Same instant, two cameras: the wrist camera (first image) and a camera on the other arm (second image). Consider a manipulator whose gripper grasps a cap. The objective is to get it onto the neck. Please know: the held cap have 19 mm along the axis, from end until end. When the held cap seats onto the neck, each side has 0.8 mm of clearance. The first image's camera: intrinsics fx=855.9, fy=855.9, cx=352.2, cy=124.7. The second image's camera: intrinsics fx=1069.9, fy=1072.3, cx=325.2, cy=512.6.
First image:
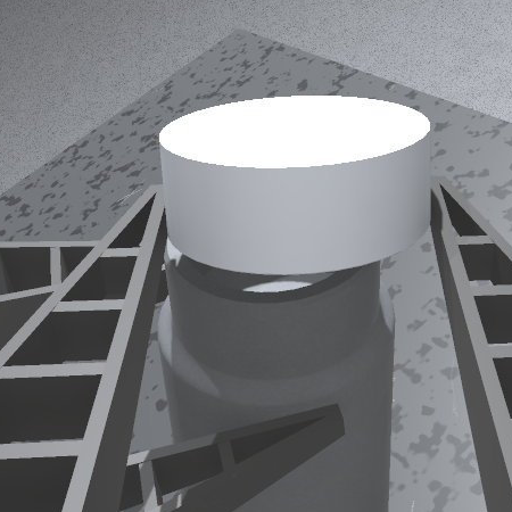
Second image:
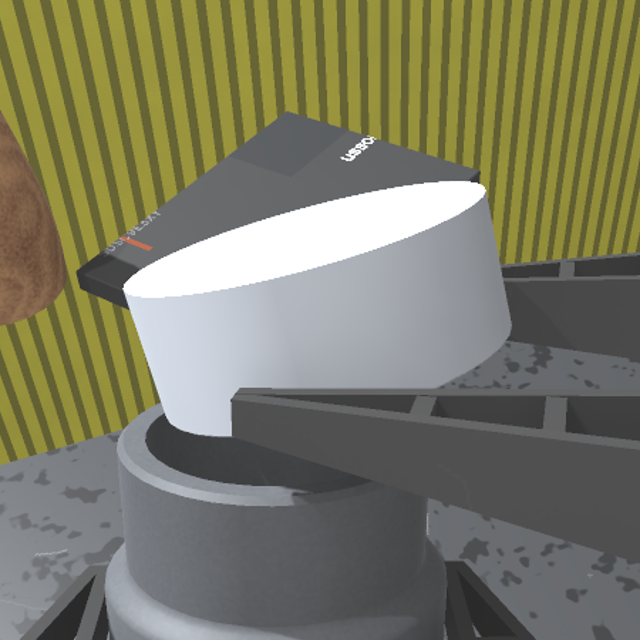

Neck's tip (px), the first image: (272, 232)
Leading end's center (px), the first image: (300, 219)
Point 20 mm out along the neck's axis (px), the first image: (268, 152)
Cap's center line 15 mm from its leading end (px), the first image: (296, 147)
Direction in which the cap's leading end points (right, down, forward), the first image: [0.03, 0.97, 0.26]
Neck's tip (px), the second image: (274, 432)
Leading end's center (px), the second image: (336, 364)
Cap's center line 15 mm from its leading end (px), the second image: (309, 264)
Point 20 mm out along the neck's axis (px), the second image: (272, 297)
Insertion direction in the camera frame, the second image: [0.00, 0.90, 0.45]
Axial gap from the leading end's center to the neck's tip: 8.9 mm
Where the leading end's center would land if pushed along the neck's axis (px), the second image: (335, 421)
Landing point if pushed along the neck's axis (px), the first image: (301, 255)
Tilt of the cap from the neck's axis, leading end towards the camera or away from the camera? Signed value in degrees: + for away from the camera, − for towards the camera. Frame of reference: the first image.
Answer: -15
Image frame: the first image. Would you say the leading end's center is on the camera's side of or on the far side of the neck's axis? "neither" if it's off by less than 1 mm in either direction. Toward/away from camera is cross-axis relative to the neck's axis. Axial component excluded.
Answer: Camera's side
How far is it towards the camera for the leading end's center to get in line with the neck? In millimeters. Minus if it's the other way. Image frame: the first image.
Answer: -8.1
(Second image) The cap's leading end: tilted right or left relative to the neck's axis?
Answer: Right
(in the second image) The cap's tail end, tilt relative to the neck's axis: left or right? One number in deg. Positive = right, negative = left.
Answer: -15
